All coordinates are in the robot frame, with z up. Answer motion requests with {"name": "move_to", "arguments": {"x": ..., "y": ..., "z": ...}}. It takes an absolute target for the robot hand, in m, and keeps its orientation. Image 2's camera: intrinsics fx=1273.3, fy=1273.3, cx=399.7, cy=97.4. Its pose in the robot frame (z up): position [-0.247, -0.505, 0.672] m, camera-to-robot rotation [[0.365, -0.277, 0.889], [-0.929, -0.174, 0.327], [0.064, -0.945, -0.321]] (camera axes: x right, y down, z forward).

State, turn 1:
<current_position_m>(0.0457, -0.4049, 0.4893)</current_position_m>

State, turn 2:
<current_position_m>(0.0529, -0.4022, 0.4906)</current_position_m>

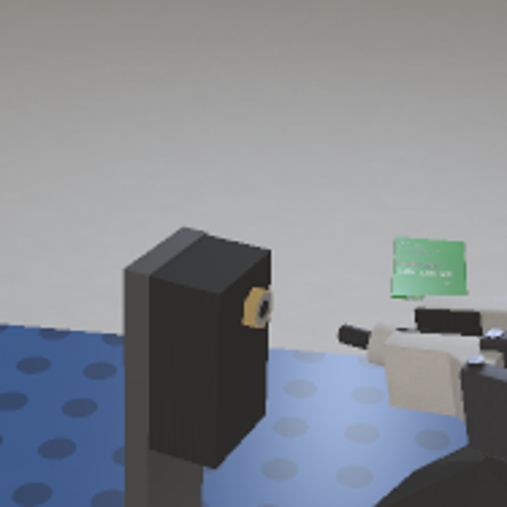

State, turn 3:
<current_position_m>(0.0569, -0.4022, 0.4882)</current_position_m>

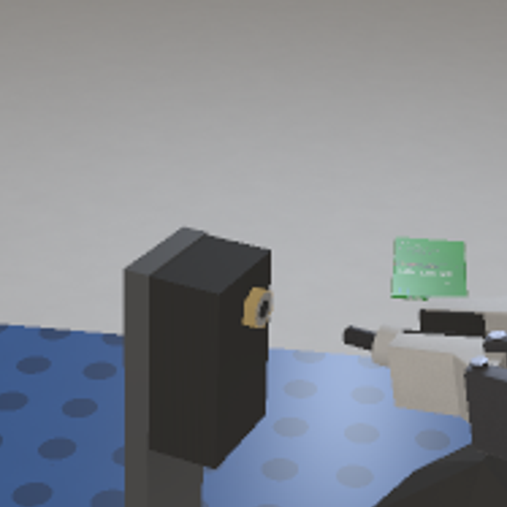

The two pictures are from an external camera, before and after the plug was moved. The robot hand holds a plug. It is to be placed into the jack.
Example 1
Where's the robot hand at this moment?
(0.0569, -0.4022, 0.4882)
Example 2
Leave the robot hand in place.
{"name": "move_to", "arguments": {"x": 0.0569, "y": -0.4022, "z": 0.4882}}
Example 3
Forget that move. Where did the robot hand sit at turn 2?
(0.0529, -0.4022, 0.4906)
